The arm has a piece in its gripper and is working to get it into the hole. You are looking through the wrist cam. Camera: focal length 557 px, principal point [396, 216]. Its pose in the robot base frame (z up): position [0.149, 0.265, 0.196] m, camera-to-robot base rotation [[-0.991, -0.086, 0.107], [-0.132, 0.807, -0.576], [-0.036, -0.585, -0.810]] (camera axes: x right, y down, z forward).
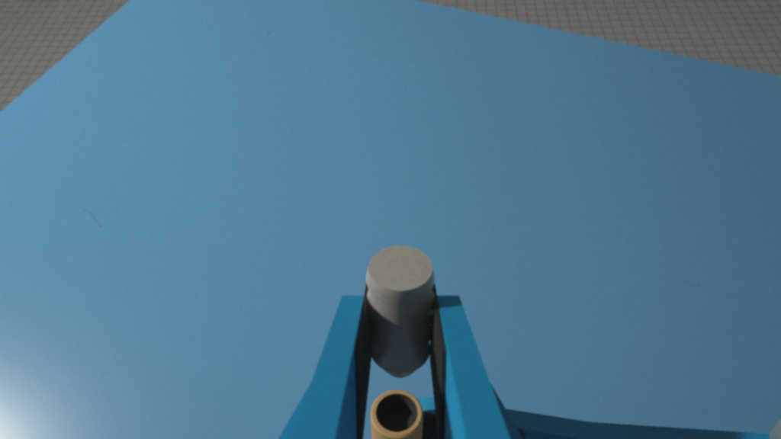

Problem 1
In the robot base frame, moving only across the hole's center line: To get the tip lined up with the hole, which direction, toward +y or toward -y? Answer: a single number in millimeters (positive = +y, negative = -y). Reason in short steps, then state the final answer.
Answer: Move to the right ≈ -0.8 mm, along [-0.99, -0.14, -0.03]
Move away from the viewer ≈ -4.7 mm, along [0.14, -0.96, -0.23]
y: -0.8 × -0.14 + -4.7 × -0.96 = 4.6 mm
=> 4.6
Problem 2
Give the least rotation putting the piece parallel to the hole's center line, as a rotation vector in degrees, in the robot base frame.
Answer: [-2, 0, 0]
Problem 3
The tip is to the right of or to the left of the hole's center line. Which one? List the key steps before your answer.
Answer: Tip at [400, 364], hole at [396, 412]
Gap along the axis ≈ 12.2 mm
Pushed straight in, it lands at [400, 393]
Its miss has a component of 3.5 px to the right
Scale that way ≈ 4.27 px/mm
Offset = 3.5 / 4.27 = 0.8 mm
=> Right
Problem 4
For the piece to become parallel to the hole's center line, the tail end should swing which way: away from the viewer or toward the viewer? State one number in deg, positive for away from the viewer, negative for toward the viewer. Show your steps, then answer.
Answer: If it were straight, the piece would be seen about 34° from end-on
It's seen about 36° from end-on
Its tail end leans 36 - 34 = 2° away from the viewer, so its tip points toward the viewer
=> -2
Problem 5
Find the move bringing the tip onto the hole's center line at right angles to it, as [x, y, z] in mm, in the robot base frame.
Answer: [0.2, 4.6, 1.1]
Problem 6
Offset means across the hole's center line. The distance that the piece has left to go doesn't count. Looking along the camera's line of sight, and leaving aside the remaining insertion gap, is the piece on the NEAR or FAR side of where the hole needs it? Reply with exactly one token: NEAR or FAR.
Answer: FAR
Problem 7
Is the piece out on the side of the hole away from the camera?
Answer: Yes
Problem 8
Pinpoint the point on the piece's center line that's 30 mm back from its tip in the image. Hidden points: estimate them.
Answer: [400, 267]
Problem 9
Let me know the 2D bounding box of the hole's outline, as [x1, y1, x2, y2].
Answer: [375, 393, 417, 432]
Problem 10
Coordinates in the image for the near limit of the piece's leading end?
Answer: [400, 377]
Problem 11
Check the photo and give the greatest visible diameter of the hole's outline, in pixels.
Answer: 42 px
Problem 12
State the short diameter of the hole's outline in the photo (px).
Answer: 38 px
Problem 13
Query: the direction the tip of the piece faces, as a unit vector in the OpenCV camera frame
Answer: [0.00, 0.77, 0.63]
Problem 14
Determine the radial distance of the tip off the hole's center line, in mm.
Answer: 4.8 mm
